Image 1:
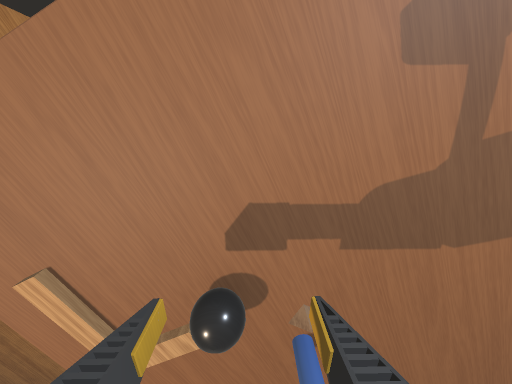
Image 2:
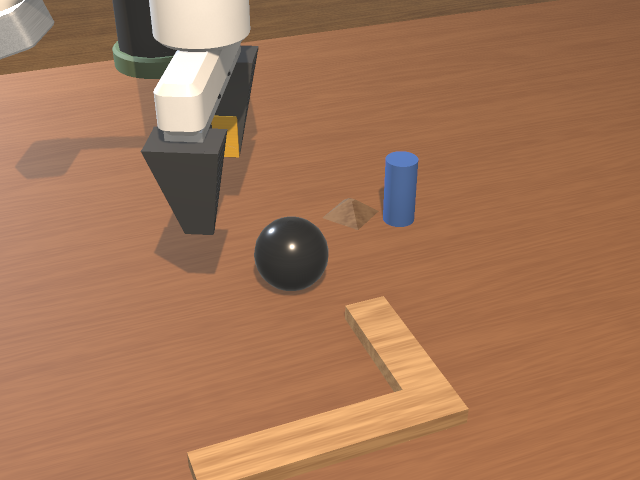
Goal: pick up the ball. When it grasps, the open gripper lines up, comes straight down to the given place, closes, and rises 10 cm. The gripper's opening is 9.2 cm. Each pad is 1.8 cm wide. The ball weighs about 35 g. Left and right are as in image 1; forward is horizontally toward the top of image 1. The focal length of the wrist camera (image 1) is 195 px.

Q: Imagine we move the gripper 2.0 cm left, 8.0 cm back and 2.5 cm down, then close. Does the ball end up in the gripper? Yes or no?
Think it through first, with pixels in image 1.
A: Open fingertips: (168, 349) and (271, 348)
Their height above the table: 3.2 cm
Way in: clear.
The fingers overlap it by 0.6 cm from their tips.
They meet a corner or a slope.
That's too steep for friction to hold.
Answer: No

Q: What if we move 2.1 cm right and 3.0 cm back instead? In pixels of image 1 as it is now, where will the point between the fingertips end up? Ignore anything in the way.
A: (270, 338)

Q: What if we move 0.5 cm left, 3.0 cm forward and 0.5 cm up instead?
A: (227, 275)

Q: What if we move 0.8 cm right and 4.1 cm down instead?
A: (251, 262)

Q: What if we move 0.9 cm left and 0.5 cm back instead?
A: (224, 312)
